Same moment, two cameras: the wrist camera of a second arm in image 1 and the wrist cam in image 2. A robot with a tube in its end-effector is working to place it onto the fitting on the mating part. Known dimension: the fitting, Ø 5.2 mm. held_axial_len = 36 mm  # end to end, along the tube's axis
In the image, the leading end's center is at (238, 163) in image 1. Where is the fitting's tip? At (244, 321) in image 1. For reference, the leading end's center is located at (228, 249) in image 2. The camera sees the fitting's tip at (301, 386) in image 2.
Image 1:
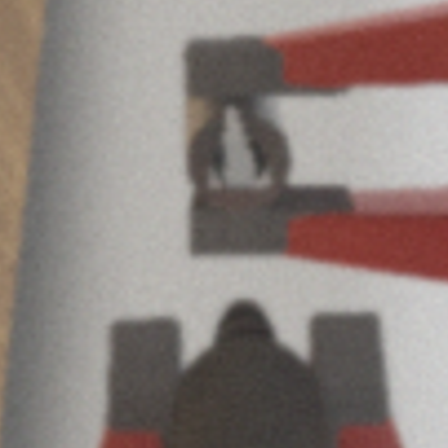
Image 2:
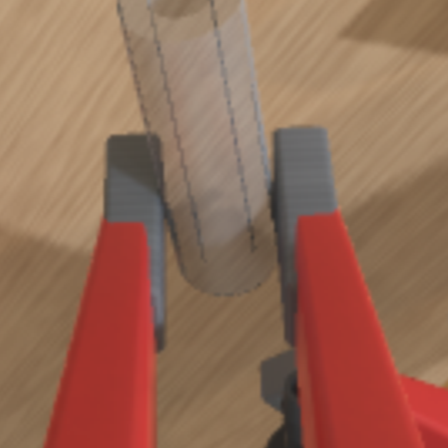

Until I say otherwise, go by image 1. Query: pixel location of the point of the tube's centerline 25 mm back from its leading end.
(230, 103)
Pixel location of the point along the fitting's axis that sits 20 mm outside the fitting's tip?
(241, 251)
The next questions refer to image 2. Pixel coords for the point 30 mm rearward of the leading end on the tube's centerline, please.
(189, 45)
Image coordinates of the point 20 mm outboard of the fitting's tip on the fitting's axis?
(296, 290)
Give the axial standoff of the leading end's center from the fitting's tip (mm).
28.5 mm
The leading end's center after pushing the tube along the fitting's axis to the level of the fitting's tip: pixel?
(244, 391)
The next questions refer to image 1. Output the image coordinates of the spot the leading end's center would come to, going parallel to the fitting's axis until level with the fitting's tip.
(243, 243)
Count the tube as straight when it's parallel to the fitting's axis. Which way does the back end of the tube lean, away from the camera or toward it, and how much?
Toward the camera, 3 degrees.
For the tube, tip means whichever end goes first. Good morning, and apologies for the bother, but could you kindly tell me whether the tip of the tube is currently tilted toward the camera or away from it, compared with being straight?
Away
